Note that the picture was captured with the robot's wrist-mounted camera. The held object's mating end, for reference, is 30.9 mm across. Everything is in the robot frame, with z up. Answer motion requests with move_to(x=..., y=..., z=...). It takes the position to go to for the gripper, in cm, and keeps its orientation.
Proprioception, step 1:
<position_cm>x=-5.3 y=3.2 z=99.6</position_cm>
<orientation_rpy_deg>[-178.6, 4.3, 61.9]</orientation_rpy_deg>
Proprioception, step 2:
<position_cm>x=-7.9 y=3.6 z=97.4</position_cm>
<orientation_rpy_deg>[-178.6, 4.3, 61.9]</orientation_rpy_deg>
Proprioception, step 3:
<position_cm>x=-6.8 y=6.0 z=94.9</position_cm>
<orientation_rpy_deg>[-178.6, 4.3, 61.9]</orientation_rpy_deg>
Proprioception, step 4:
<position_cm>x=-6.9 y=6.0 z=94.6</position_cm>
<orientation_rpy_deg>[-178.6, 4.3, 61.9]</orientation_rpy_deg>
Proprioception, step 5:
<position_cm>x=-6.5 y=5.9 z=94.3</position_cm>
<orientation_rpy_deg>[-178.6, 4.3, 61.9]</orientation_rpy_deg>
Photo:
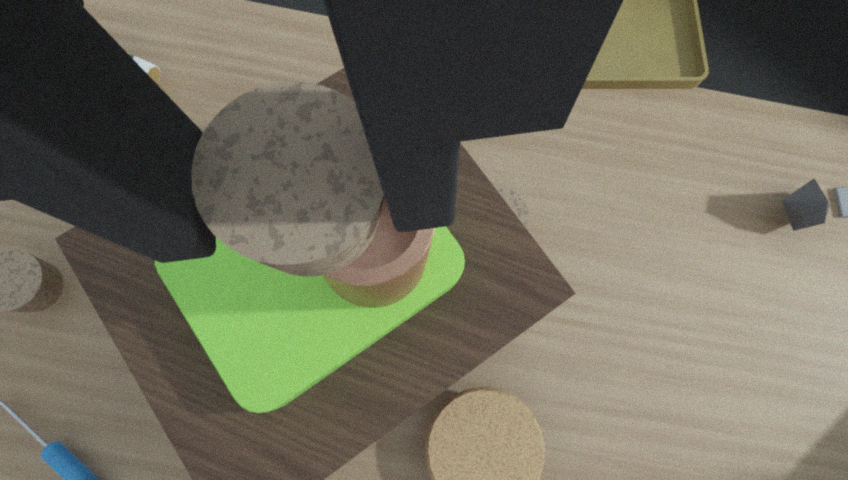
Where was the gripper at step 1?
x=-5.3 y=3.2 z=99.6
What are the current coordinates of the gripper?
x=-6.5 y=5.9 z=94.3
